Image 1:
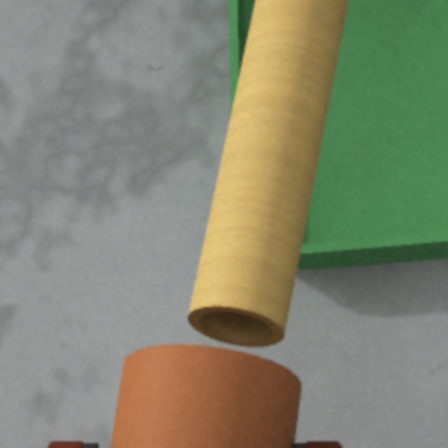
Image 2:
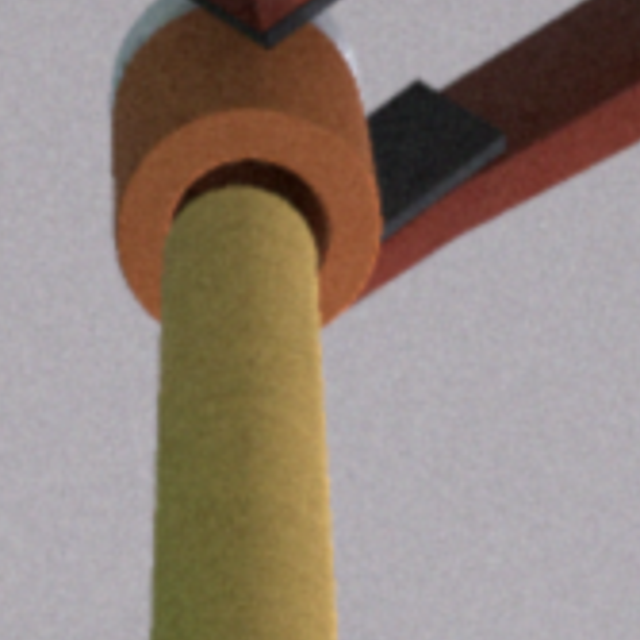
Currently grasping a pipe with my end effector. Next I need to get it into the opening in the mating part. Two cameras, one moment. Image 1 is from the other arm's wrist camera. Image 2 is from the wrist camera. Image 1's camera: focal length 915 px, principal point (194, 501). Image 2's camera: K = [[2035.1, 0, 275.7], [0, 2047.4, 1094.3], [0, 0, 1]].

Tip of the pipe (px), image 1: (235, 327)
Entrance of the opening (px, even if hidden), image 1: (212, 374)
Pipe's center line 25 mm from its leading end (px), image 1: (263, 189)
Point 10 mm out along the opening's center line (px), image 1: (220, 315)
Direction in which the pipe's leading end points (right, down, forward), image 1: [-0.20, 0.96, -0.18]
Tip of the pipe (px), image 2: (239, 262)
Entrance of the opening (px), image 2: (248, 236)
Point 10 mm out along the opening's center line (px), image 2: (253, 291)
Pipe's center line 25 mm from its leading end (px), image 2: (240, 399)
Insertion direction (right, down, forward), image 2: [-0.06, -0.81, 0.58]
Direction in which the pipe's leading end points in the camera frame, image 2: [-0.02, -0.78, 0.63]
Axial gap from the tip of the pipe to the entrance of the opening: 8.6 mm
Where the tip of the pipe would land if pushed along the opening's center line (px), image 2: (235, 215)
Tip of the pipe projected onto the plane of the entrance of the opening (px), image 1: (228, 378)
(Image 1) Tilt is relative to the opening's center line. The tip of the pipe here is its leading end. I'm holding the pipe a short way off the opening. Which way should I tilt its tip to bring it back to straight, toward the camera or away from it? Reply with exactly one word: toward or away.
away
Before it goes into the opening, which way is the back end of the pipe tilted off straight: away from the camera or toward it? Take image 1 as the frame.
The back end is tilted 2° away from the camera.
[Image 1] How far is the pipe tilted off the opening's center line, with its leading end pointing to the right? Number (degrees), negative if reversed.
-4
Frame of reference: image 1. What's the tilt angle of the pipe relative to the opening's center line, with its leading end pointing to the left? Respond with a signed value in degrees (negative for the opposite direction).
4
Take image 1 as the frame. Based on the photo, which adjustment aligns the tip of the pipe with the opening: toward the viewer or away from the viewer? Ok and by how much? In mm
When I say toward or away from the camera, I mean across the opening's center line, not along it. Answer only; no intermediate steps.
Toward, 0.8 mm
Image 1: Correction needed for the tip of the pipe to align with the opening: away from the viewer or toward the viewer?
Toward
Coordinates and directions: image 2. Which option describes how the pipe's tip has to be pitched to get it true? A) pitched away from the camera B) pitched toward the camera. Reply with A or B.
B
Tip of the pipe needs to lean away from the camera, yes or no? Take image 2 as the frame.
No
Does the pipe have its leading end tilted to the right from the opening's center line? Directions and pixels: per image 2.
Yes
